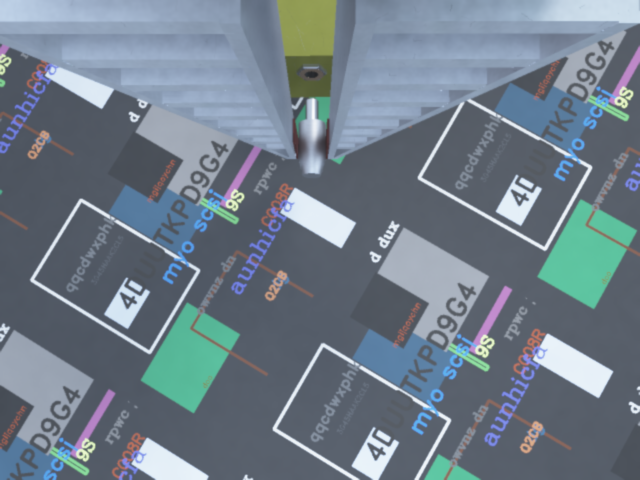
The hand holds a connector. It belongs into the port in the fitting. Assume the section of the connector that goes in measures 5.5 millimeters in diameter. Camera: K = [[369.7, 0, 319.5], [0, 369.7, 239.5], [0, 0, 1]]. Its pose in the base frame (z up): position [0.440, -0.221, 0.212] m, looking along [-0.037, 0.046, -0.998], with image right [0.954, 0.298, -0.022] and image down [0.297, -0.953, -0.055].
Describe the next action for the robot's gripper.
Swing the connector's tail end 3° further from the camera, pivoting on its tip. Move the connector 2.8 mm nearer to the camera. Then guide it straight in.
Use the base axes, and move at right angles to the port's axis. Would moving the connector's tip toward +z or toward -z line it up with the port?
+z
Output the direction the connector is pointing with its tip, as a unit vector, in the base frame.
[-0.30, 0.95, -0.05]
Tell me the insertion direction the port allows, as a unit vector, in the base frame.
[-0.30, 0.95, 0.00]
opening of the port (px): [311, 74]
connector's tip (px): [312, 99]
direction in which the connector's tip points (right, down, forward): [0.00, -0.99, 0.11]
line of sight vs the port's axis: 63°
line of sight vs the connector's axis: 63°
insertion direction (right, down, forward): [0.00, -1.00, 0.06]
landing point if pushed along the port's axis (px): [312, 78]
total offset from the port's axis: 2.8 mm
